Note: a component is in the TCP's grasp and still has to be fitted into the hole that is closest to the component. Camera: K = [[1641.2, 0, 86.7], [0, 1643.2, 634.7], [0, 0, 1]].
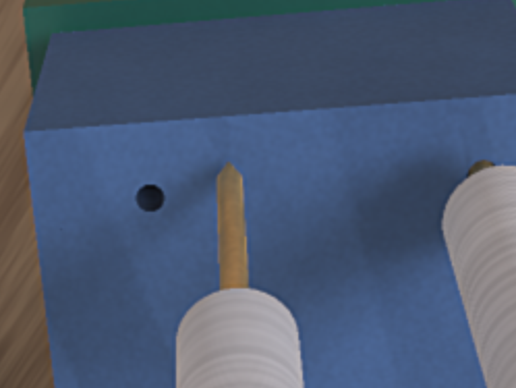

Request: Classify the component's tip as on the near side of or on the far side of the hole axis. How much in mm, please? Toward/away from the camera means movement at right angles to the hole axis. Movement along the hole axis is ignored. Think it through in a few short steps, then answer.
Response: Tip at (228, 163), hole at (150, 198)
Gap along the axis ≈ 0.2 mm
Pushed straight in, it lands at (228, 163)
Its miss has a component of 37.4 px to the near side
Scale that way ≈ 10.19 px/mm
Offset = 37.4 / 10.19 = 3.7 mm
Answer: near side, 3.7 mm
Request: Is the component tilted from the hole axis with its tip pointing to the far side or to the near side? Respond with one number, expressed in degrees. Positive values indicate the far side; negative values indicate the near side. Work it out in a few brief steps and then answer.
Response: Tip at (228, 163)
30 mm back along its center line: (236, 328)
If it were straight, that would be at (230, 296)
The difference has a component of 33.1 px to the far side
At about 11.53 px/mm, that's 33.1 / 11.53 = 2.9 mm
Its tail end leans asin(2.9 / 30) = 6° that way, so its tip points to the near side
Answer: -6
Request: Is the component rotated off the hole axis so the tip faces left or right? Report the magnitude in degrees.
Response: left, 1 degree
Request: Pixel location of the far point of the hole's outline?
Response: (149, 212)
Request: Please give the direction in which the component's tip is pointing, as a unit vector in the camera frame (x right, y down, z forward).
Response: [0.04, -0.66, 0.75]
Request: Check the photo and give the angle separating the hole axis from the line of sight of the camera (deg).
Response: 21 degrees
